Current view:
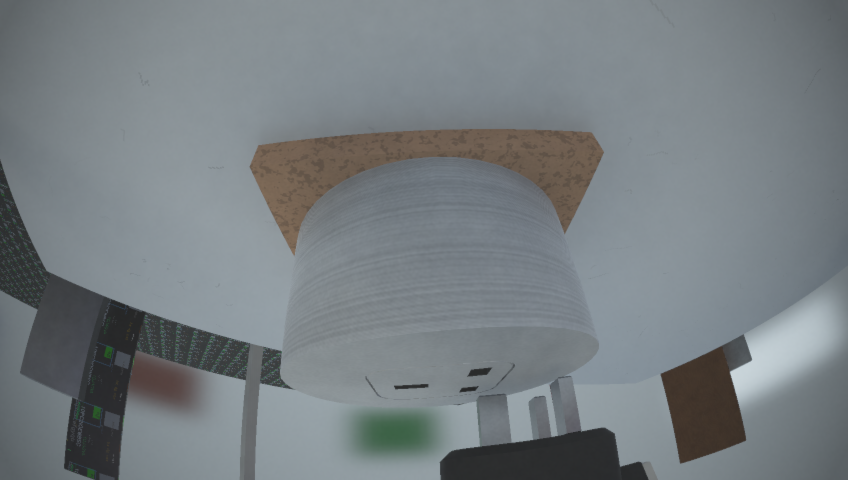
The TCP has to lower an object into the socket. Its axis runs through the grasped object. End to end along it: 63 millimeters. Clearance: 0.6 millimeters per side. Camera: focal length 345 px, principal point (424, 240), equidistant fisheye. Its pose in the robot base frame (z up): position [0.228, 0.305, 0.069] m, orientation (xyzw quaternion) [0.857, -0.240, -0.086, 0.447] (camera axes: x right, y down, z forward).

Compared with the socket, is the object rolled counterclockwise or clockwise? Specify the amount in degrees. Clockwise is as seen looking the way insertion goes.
0°
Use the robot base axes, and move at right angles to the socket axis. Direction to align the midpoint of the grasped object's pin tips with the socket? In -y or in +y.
+y
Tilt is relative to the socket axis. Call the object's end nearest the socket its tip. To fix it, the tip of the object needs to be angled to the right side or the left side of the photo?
It needs to be angled to the left side.
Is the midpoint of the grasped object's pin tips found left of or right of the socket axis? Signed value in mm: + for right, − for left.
21
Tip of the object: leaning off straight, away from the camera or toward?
Away
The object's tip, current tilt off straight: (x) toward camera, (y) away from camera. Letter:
y
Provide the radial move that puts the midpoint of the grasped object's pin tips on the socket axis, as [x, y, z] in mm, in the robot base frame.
[-17.5, 13.7, 0.0]
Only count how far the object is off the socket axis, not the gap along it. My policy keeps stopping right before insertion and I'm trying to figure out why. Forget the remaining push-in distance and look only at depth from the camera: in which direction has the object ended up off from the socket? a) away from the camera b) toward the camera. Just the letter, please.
a
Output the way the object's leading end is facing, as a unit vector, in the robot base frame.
[0.01, -0.06, -1.00]
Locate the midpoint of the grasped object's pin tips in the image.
(516, 393)
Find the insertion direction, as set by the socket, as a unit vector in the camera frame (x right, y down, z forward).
[-0.07, -0.81, 0.59]
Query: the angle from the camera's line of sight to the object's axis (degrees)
78
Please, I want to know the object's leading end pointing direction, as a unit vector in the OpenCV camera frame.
[-0.03, -0.78, 0.62]
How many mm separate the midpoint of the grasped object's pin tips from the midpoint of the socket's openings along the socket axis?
4 mm
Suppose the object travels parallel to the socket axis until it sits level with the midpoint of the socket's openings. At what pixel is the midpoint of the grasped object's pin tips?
(514, 379)
